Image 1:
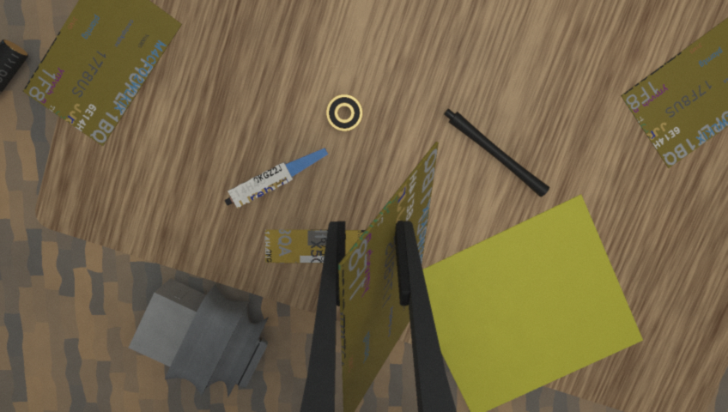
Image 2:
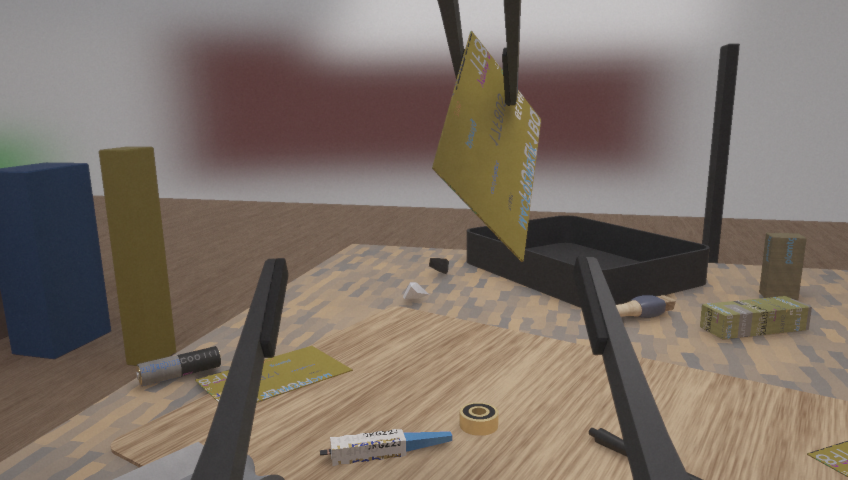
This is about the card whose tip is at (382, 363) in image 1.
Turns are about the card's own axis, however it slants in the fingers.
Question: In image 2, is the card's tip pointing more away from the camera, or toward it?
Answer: Toward

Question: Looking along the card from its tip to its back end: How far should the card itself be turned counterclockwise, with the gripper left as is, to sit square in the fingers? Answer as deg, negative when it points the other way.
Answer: -31.1
